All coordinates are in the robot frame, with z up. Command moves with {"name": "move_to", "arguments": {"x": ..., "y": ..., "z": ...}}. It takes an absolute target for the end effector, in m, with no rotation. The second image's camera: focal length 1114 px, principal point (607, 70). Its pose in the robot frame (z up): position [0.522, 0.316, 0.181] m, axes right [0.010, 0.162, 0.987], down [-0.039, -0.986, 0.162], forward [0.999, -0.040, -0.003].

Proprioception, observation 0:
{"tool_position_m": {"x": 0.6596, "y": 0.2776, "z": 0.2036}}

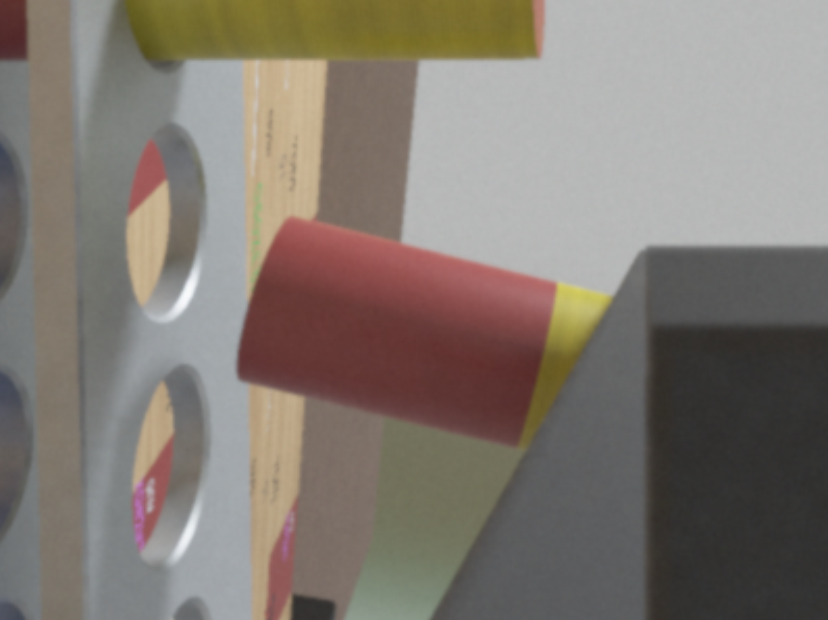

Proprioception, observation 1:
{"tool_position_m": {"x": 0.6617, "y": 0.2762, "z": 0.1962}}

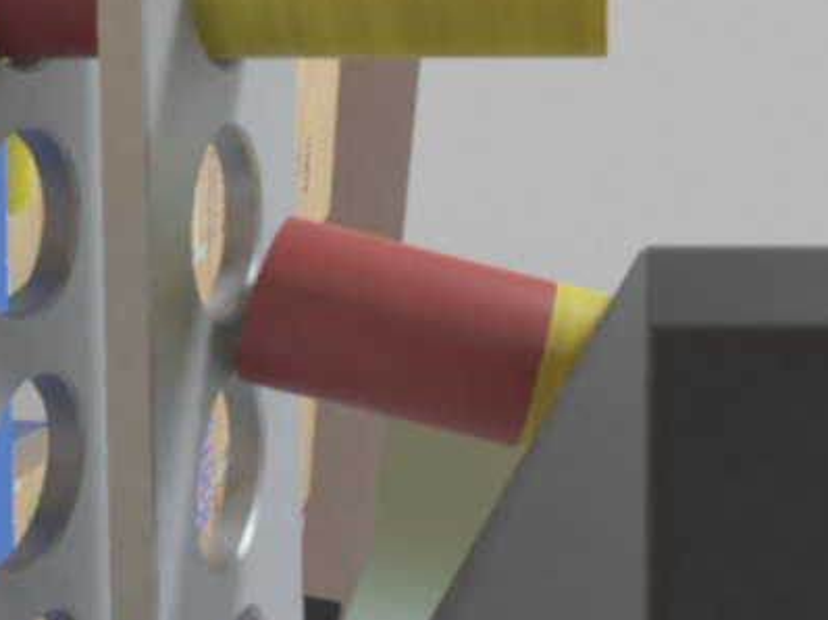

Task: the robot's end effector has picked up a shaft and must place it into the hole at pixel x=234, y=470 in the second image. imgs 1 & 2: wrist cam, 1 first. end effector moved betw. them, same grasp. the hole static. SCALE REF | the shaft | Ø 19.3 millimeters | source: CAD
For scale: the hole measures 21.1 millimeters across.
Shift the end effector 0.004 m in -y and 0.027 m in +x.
{"name": "move_to", "arguments": {"x": 0.6887, "y": 0.2722, "z": 0.1962}}
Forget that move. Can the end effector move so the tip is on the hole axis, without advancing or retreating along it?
{"name": "move_to", "arguments": {"x": 0.6573, "y": 0.2580, "z": 0.1992}}
